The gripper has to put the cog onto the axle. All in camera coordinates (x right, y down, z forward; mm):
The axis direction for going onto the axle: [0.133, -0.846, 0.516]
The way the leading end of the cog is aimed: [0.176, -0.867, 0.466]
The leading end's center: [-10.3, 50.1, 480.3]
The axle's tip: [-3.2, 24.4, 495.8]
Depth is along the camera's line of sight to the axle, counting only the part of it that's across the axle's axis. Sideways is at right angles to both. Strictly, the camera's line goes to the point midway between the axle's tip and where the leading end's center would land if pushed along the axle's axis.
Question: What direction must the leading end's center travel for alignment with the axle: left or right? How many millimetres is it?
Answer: 3 mm right

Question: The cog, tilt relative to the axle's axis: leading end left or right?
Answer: right

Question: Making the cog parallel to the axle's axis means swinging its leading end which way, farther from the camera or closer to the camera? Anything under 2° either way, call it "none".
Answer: farther
